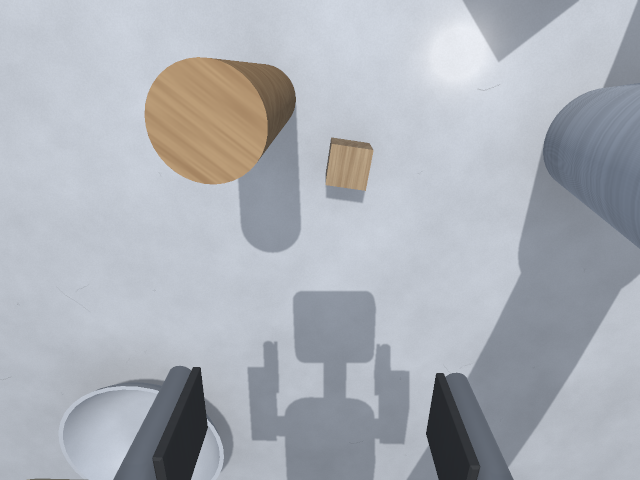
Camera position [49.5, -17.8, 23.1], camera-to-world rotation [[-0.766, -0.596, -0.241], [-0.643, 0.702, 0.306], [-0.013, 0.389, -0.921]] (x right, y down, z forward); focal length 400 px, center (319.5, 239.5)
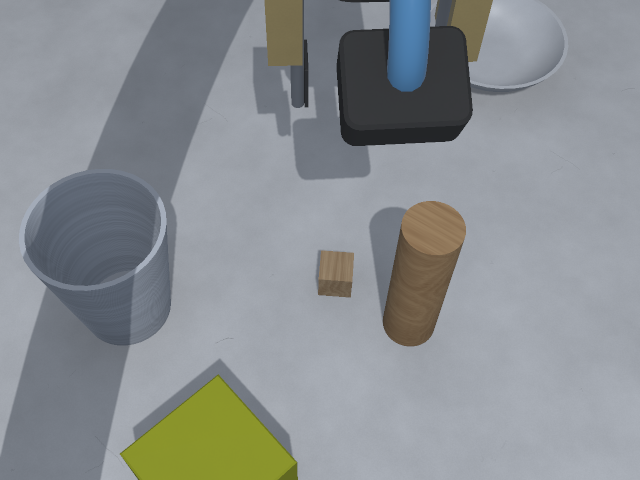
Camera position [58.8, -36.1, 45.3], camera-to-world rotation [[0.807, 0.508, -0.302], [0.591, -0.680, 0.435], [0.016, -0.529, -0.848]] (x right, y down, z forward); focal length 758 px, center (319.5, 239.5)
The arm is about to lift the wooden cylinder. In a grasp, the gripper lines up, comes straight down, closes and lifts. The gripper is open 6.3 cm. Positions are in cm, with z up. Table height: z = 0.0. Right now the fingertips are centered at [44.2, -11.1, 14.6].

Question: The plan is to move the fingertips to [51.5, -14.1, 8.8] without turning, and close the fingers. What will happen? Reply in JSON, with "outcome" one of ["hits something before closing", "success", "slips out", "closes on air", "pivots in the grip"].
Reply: {"outcome": "success"}

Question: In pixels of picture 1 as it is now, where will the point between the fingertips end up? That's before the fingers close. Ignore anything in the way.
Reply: [214, 120]
